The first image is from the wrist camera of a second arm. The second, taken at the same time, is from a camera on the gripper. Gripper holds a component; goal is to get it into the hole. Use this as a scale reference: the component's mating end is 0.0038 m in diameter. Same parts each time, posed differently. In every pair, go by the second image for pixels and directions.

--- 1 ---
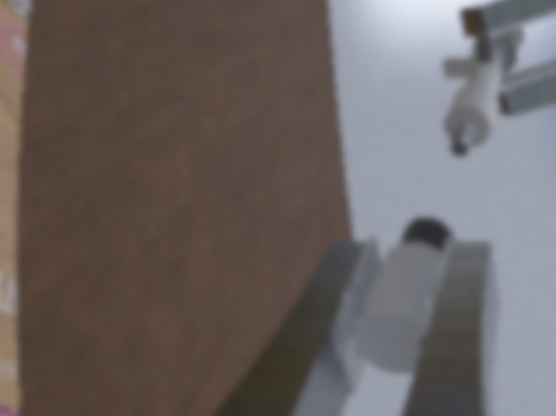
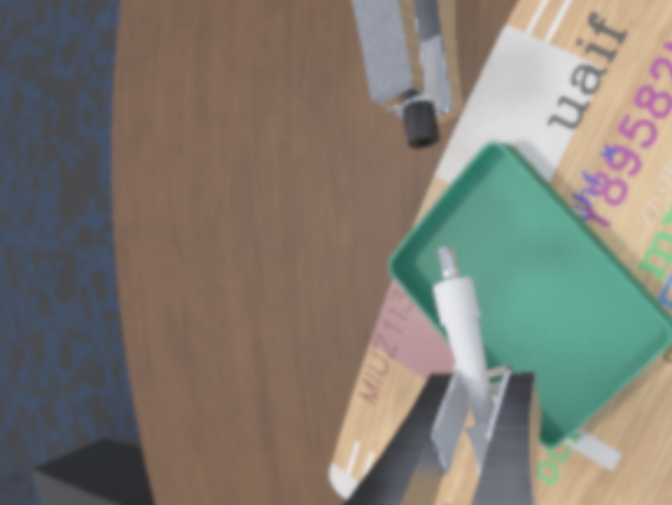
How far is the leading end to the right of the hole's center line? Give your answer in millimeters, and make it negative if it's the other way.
0.1
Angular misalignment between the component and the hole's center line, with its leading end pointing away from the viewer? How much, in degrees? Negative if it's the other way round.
0.0
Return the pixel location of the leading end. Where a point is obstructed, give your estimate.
(445, 248)
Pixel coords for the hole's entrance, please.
(424, 142)

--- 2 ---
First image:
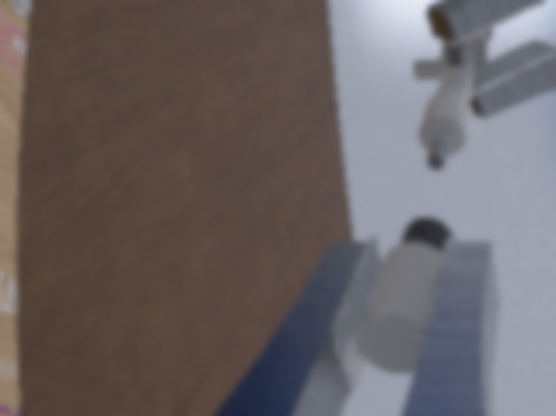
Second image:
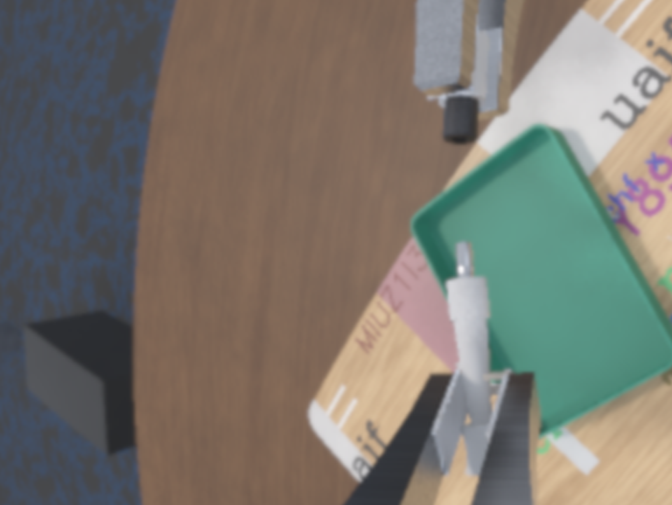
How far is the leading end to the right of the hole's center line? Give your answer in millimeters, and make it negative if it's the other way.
1.5
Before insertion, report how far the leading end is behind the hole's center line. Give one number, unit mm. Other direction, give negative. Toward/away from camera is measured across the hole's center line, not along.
3.8
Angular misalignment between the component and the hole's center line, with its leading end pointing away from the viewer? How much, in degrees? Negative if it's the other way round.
-0.3
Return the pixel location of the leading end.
(463, 243)
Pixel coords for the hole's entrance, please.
(460, 139)

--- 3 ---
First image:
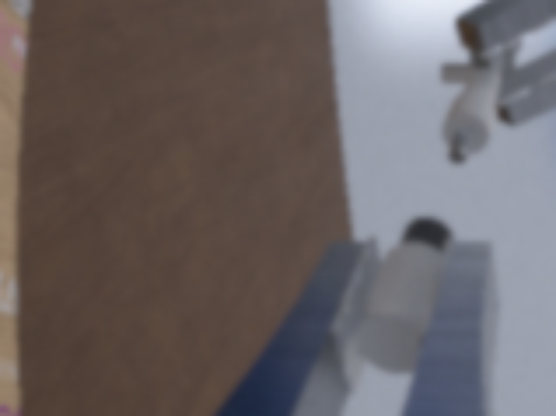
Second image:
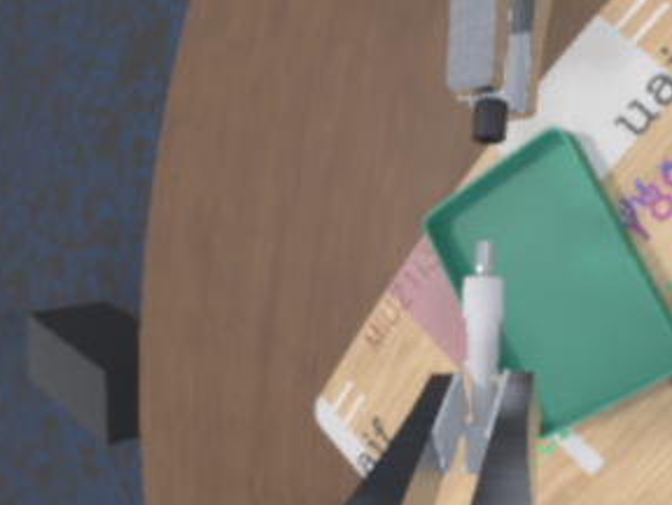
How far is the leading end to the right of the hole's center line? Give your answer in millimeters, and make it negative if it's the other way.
0.0
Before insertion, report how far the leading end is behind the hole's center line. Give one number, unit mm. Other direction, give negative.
0.0
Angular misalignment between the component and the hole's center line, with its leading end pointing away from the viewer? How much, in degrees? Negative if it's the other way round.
0.0
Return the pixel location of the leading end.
(484, 242)
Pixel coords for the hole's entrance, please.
(489, 140)

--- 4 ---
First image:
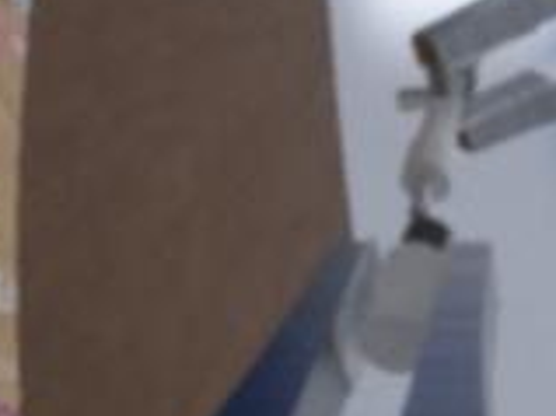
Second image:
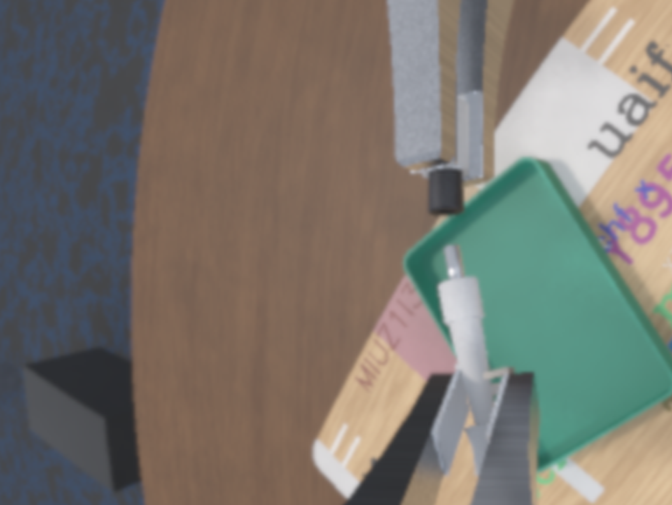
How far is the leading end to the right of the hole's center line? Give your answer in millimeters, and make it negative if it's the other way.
1.0
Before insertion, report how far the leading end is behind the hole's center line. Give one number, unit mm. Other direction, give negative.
3.8
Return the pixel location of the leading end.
(451, 247)
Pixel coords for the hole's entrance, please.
(446, 212)
